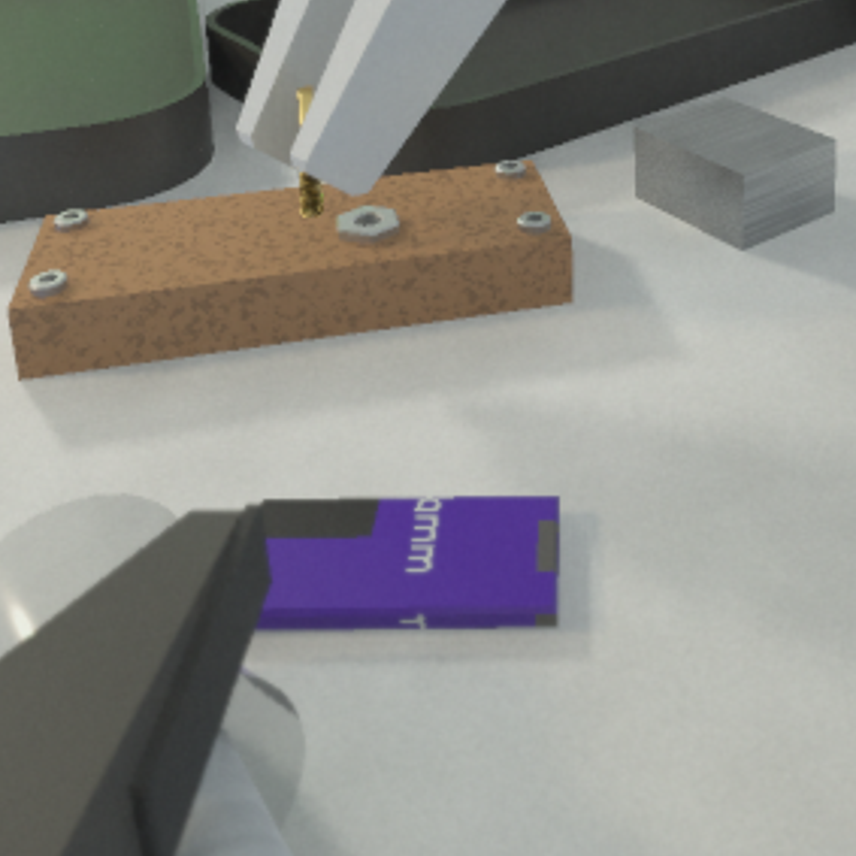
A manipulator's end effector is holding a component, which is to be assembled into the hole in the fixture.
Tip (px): (312, 213)
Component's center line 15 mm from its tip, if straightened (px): (305, 132)
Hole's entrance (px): (367, 219)
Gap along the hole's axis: 4.8 mm
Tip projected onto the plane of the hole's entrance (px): (314, 238)
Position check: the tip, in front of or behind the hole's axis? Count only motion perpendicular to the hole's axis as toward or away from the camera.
In front
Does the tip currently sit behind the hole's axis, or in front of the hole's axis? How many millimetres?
5.3 mm in front
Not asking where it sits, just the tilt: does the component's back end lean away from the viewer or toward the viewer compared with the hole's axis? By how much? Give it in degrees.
1 deg away
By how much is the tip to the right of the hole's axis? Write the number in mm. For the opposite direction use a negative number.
-9.4
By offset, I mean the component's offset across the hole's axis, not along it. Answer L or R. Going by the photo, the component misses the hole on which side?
L
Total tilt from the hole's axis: 2 deg
